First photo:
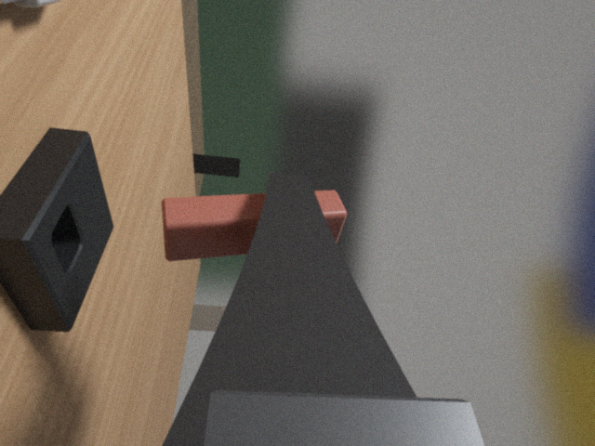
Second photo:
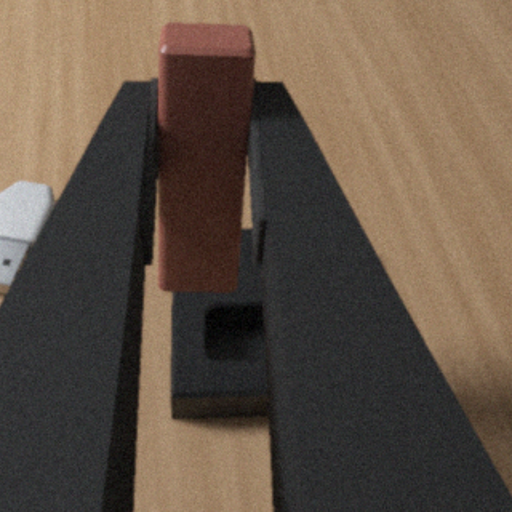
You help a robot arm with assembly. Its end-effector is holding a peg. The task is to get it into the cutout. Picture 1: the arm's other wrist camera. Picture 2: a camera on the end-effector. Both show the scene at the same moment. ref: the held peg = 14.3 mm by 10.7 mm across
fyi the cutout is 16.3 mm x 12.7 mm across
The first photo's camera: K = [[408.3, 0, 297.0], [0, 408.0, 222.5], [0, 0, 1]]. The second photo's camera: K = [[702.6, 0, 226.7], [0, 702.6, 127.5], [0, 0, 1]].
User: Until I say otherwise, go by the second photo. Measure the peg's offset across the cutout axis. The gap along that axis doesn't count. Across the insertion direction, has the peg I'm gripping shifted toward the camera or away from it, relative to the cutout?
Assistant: It has shifted toward the camera.

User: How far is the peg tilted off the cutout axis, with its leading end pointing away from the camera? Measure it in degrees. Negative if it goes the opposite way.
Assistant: -14.7

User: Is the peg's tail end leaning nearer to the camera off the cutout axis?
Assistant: no

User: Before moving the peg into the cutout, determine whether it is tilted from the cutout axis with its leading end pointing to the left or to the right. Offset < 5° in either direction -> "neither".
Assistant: neither

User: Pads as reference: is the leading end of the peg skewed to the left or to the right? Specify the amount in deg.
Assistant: 2.0° left

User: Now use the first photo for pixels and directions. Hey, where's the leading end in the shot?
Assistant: (163,230)

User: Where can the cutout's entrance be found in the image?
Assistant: (68,239)

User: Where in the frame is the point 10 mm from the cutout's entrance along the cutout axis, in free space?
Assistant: (107,243)

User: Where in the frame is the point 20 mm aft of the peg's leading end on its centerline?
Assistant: (241,225)

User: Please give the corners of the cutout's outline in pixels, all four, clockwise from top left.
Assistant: (69,201), (83,241), (67,276), (50,237)

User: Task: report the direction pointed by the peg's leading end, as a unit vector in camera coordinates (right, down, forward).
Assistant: [-0.95, 0.07, -0.31]

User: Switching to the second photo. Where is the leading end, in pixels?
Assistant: (197,274)

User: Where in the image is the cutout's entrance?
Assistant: (244,330)

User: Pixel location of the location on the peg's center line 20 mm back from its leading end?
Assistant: (201,186)

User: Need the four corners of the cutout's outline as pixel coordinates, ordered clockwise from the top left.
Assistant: (206,305), (279,303), (285,357), (207,359)

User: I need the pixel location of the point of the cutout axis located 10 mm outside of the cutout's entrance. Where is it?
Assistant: (246,306)

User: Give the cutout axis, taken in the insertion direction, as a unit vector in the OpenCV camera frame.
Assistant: [-0.02, 0.70, 0.71]

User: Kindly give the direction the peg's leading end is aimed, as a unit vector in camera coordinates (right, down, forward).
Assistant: [-0.05, 0.86, 0.51]

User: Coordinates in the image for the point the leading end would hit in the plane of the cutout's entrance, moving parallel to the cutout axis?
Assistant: (198,343)

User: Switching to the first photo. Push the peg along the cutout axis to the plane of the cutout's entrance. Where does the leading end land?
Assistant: (54,221)
